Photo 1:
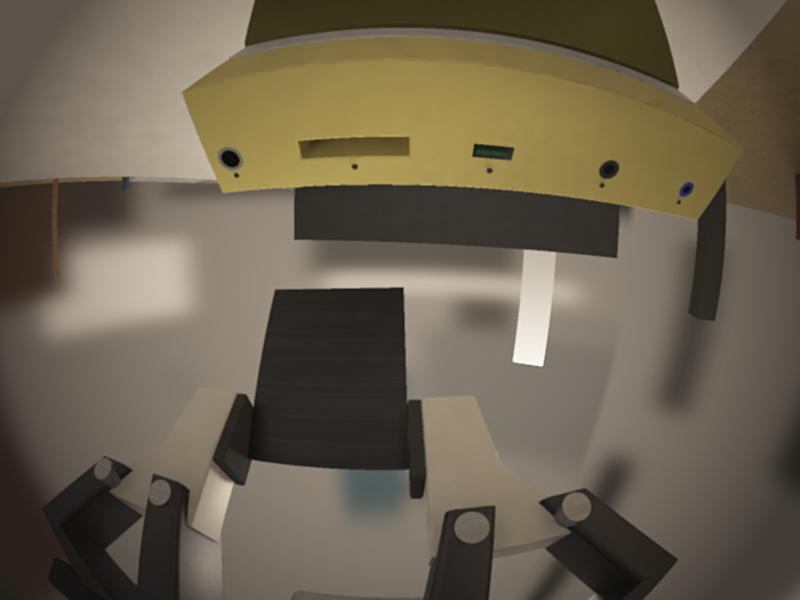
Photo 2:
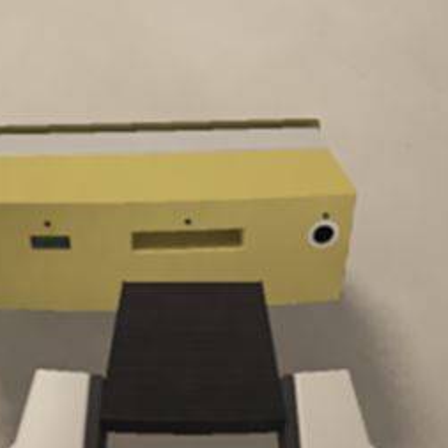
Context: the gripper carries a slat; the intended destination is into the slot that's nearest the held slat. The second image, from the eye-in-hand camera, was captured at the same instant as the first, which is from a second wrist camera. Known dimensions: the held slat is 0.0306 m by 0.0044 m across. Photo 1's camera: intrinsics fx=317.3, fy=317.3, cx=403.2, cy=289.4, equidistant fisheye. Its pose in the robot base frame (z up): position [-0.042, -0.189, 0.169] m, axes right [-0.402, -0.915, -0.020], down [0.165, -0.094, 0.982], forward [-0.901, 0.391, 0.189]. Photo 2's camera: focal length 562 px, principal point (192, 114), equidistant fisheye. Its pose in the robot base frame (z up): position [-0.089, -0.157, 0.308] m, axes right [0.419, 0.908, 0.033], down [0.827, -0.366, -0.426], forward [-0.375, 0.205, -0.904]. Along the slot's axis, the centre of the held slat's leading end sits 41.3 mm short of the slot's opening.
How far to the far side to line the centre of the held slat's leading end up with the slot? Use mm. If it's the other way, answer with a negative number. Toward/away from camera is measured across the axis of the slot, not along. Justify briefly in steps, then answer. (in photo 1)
Photo 1: leading end at (338, 292), slot at (352, 147)
Photo 2: leading end at (192, 289), slot at (188, 240)
Let g be the gap along the axis, d the offset away from photo 1's camera, and s the offset to the right in photo 1
s ≈ 4.8 mm
In photo 1 it looks 32.5 mm out along the axis: 0.53 g + 0.85 d - 0.04 s = 32.5
In photo 2 it looks 10.8 mm out along the axis: 0.54 g - 0.79 d - 0.3 s = 10.8
Solving: g = 41.3 mm, d = 12.7 mm
Final answer: -12.7
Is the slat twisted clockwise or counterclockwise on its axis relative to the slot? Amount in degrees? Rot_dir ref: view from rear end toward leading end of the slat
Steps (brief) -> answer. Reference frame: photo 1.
Across its leading end, its midline runs from (277, 293) to (403, 291)
Matched to the slot, that would run from (278, 294) to (403, 291)
So it's rolled about 0°
Final answer: 0°
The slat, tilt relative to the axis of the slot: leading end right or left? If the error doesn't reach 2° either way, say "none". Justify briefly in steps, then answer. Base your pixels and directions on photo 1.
Leading end at (338, 292)
30 mm back along its center line: (328, 422)
If it were straight, that would be at (320, 421)
The difference has a component of 7.7 px right
At about 5.14 px/mm, that's 7.7 / 5.14 = 1.5 mm
Its rear end leans asin(1.5 / 30) = 3° that way, so its leading end points left
Final answer: left
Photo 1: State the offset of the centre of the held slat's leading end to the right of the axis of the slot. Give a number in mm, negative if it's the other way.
+4.8
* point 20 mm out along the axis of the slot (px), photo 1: (340, 188)
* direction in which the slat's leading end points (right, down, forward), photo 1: [-0.02, -0.83, 0.56]
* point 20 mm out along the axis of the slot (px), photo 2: (191, 281)
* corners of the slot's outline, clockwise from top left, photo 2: (131, 232), (243, 229), (243, 248), (132, 251)
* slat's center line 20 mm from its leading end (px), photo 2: (192, 351)
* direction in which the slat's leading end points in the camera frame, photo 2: [0.00, -0.34, 0.94]
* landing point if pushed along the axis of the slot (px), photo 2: (184, 200)
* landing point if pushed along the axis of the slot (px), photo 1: (359, 184)
